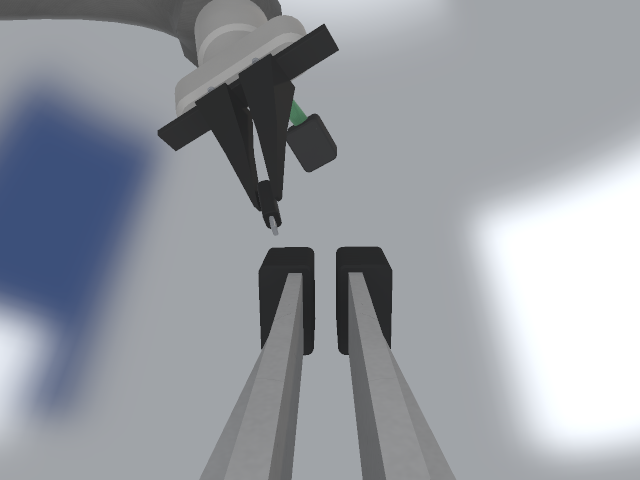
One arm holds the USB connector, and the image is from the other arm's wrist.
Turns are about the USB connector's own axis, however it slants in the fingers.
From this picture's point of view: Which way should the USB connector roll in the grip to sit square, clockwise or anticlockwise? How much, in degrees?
Anticlockwise, 18.8°

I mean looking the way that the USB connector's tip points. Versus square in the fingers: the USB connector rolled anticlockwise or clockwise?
Anticlockwise
